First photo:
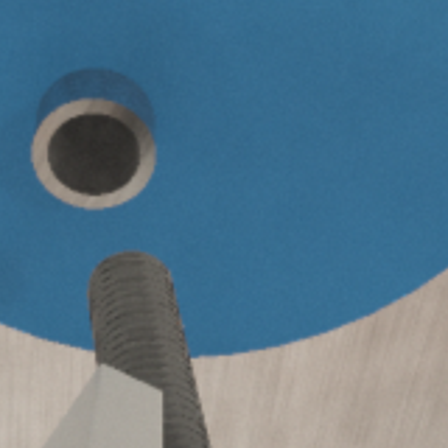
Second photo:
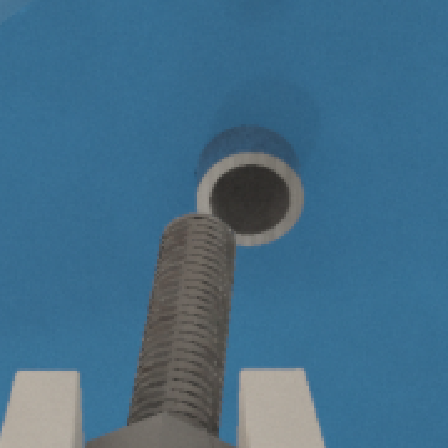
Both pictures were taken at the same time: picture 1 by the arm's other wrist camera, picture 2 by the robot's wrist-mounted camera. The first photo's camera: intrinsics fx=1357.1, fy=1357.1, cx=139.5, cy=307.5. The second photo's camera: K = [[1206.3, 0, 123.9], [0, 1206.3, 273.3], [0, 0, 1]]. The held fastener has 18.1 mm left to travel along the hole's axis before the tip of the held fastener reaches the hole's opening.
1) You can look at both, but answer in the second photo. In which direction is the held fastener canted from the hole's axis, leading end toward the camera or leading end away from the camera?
Toward
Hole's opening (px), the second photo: (249, 200)
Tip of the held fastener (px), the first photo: (129, 285)
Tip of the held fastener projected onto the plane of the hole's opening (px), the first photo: (129, 204)
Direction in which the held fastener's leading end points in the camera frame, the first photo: [-0.11, -0.56, 0.82]
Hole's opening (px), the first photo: (93, 155)
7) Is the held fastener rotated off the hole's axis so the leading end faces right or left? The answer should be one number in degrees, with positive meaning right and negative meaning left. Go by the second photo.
5
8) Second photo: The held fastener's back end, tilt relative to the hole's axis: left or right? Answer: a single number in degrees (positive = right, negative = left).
-5
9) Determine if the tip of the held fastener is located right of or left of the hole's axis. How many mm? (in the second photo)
7.0 mm left
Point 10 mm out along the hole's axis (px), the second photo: (252, 236)
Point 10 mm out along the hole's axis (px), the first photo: (91, 196)
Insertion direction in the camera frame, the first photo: [0.00, -0.57, 0.82]
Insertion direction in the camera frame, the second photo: [0.05, -0.54, 0.84]
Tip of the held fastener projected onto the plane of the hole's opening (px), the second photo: (198, 176)
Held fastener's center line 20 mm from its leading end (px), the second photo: (184, 342)
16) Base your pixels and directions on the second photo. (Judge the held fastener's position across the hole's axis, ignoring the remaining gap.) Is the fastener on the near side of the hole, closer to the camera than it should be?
Yes
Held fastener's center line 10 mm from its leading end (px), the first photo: (138, 335)
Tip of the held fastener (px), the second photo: (199, 242)
